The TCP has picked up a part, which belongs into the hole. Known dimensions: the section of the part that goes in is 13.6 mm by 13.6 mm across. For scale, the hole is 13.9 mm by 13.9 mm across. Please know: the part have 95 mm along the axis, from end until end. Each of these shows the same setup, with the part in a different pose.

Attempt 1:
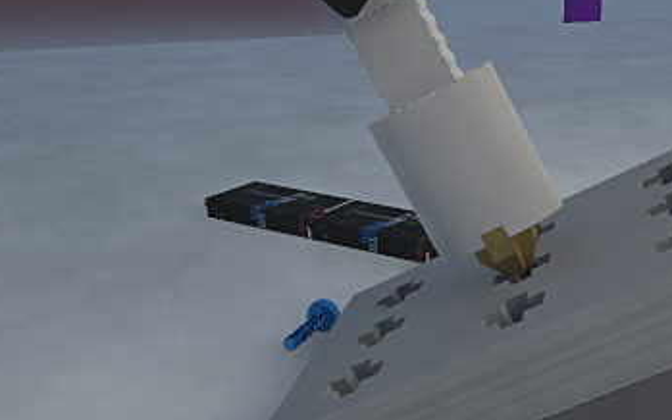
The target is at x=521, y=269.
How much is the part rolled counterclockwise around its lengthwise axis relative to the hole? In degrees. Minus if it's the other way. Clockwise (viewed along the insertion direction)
0
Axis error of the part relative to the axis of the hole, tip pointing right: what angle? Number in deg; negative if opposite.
0
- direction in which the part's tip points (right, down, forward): [0.45, 0.85, 0.27]

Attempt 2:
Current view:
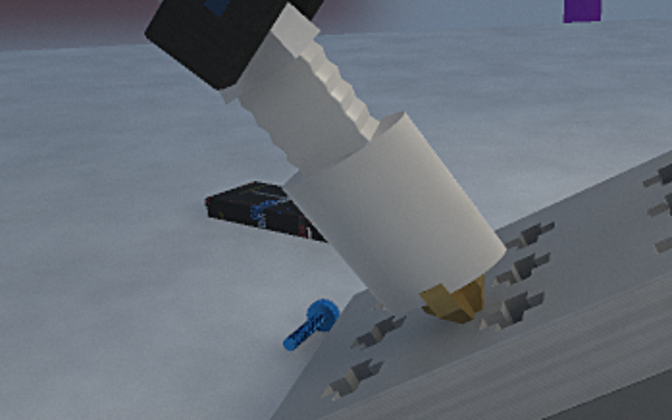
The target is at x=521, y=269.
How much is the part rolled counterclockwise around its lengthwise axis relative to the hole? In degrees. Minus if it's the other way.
-7
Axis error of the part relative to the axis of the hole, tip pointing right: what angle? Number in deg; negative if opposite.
8
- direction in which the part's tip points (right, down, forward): [0.54, 0.73, 0.41]

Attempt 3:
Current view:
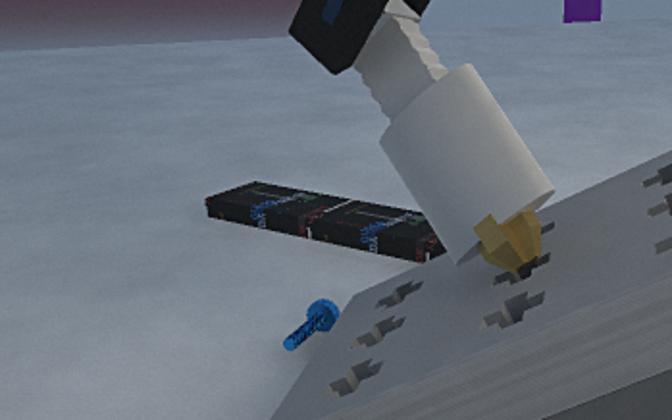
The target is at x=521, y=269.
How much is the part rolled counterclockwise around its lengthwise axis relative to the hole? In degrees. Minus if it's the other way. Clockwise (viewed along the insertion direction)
-13
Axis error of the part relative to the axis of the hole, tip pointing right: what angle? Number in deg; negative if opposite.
5
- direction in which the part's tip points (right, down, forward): [0.54, 0.83, -0.17]

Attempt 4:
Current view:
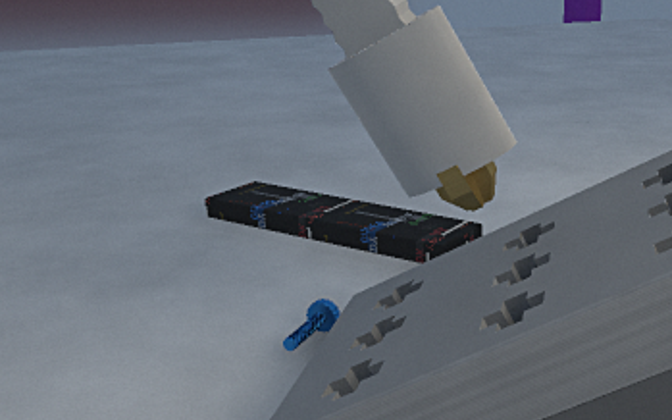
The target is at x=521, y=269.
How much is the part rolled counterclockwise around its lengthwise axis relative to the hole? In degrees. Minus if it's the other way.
-9
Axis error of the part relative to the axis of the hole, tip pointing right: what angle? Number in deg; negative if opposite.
3
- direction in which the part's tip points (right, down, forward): [0.49, 0.81, 0.32]

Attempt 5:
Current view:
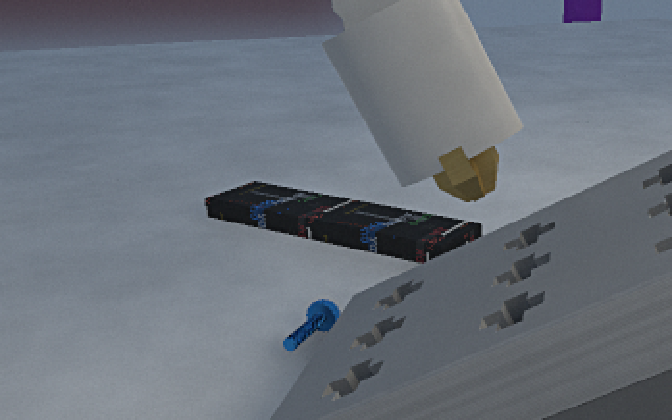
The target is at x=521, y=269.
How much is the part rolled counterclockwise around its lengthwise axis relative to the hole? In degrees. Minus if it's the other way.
0
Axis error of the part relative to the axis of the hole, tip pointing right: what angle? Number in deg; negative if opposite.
0
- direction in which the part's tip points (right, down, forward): [0.45, 0.85, 0.27]
